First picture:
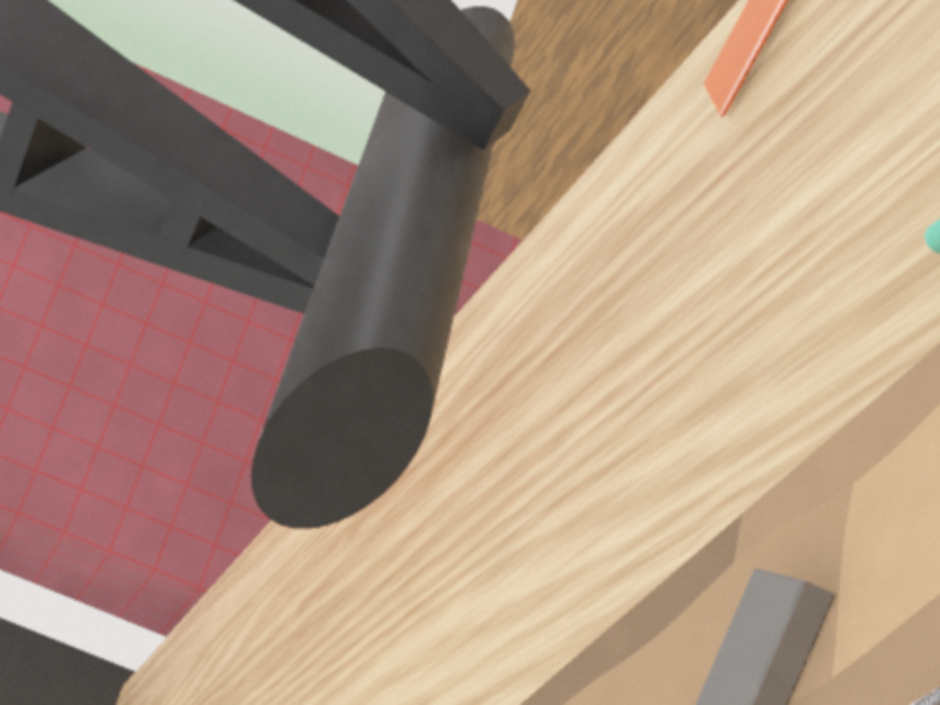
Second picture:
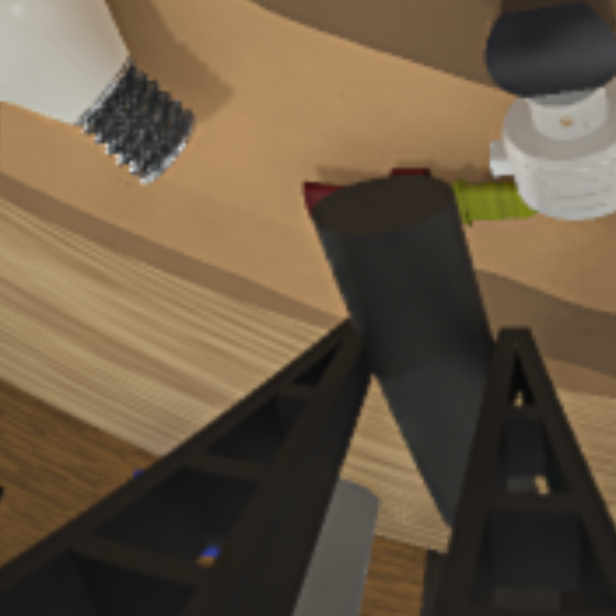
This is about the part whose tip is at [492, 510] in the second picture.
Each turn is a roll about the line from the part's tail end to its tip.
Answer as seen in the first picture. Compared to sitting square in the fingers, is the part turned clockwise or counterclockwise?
Clockwise

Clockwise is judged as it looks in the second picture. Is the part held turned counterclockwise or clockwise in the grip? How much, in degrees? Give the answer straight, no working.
Counterclockwise, 13 degrees

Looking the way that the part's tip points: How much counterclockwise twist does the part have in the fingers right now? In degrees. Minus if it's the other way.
+13

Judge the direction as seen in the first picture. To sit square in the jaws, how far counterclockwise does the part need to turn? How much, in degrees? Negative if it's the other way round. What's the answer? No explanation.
+13
